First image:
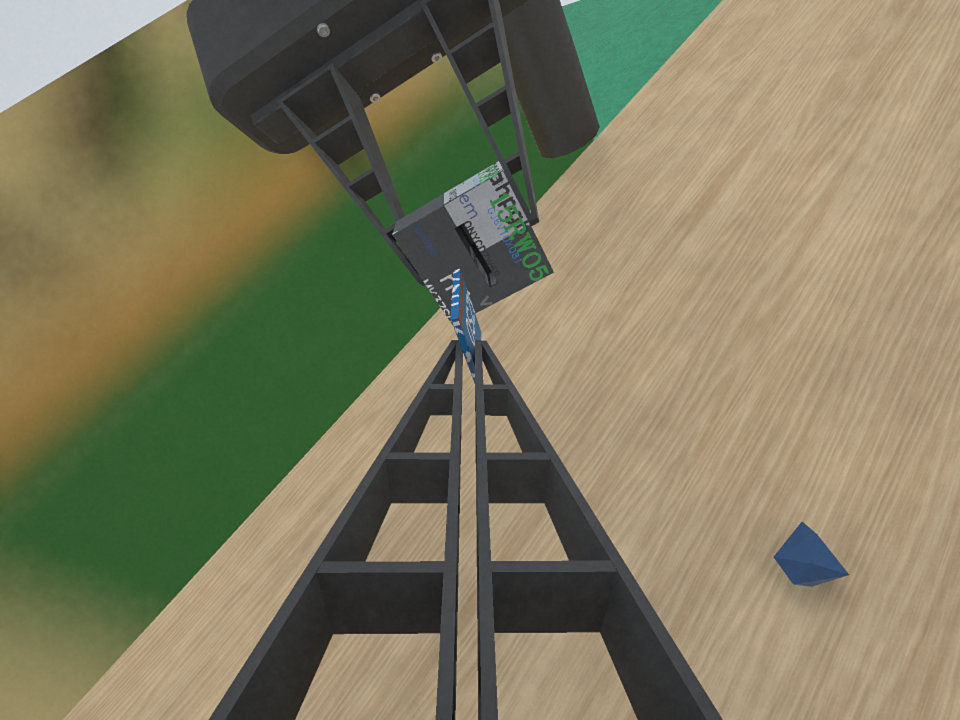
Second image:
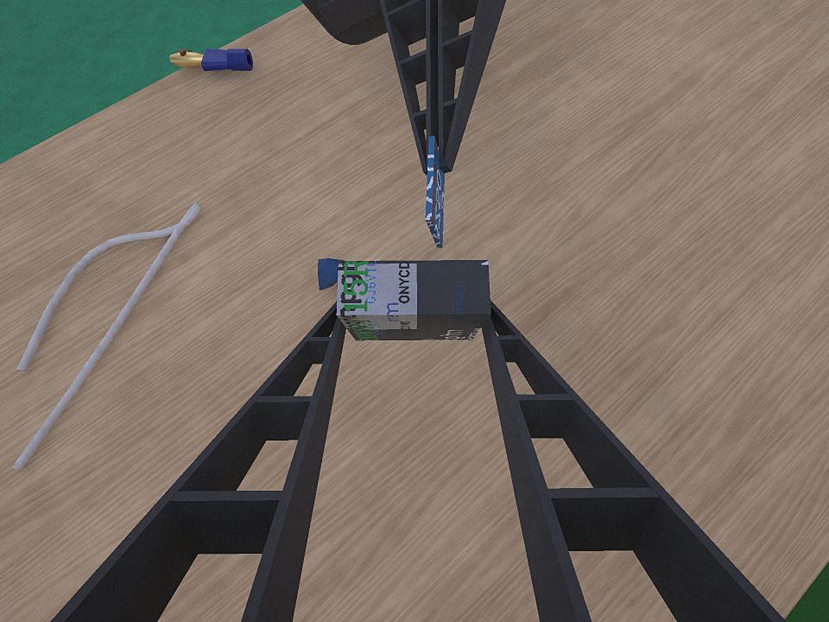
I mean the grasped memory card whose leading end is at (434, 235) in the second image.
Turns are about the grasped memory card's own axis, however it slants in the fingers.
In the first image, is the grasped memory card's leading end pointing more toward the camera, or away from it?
away
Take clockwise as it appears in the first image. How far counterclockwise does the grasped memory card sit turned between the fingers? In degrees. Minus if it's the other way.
17.3
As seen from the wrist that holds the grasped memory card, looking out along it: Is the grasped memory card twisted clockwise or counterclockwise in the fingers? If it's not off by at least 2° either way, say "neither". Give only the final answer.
counterclockwise
